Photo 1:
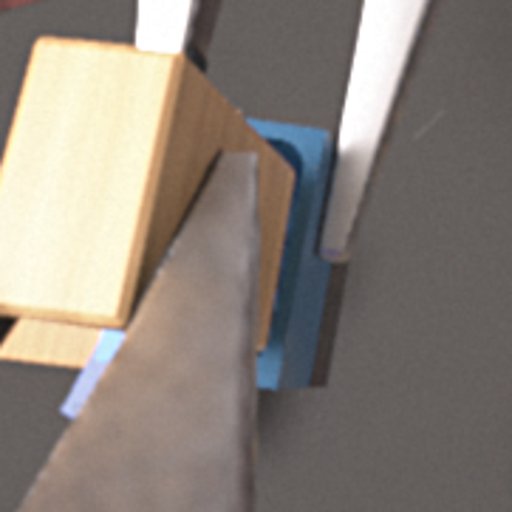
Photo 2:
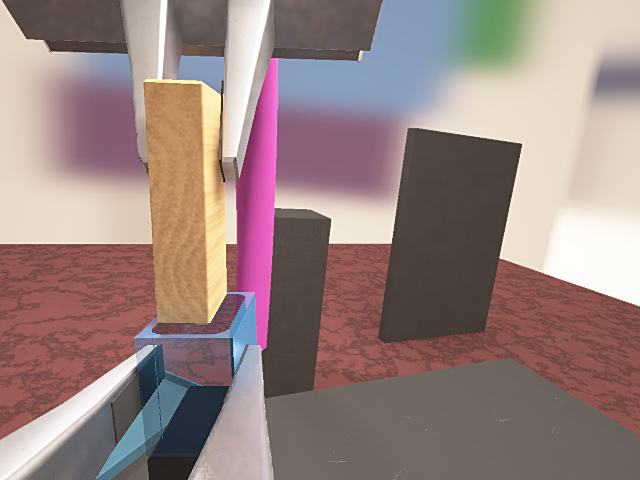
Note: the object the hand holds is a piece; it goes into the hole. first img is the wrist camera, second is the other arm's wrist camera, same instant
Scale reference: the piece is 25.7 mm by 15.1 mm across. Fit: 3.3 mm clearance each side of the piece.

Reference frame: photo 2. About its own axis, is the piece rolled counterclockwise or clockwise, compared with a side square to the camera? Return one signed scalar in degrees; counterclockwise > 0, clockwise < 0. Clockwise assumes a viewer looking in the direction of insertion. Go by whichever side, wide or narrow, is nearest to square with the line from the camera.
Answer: -16
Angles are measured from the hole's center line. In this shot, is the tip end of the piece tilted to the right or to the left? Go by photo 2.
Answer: It's tilted to the left.
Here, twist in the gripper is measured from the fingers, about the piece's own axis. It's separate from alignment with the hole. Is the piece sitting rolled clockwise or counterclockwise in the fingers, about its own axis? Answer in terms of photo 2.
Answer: clockwise
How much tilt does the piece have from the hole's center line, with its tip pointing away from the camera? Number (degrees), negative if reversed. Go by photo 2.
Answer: 1
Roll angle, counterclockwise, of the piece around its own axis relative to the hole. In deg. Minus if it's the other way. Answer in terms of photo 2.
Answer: 2
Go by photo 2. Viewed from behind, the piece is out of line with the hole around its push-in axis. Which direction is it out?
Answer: Counterclockwise
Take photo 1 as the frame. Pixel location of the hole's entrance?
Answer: (215, 240)
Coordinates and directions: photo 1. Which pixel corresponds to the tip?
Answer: (231, 252)
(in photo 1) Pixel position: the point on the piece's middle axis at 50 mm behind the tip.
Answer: (129, 200)
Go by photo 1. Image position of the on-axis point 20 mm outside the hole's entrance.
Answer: (184, 223)
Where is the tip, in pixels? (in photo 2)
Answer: (195, 308)
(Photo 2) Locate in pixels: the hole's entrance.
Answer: (203, 311)
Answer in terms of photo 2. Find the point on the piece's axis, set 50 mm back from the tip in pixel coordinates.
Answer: (189, 147)
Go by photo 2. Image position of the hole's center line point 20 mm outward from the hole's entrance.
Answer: (199, 249)
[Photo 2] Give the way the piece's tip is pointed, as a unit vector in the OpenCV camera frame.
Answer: [-0.03, 0.98, 0.21]
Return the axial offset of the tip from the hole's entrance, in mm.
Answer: 0.4 mm
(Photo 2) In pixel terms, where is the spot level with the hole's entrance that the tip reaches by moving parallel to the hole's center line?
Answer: (195, 310)
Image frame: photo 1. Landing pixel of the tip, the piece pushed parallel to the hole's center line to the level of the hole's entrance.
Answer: (232, 252)
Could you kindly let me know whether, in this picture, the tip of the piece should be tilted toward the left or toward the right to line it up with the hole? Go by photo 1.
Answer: The tip should be tilted toward the left.
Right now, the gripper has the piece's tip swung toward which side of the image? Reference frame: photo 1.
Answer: Right
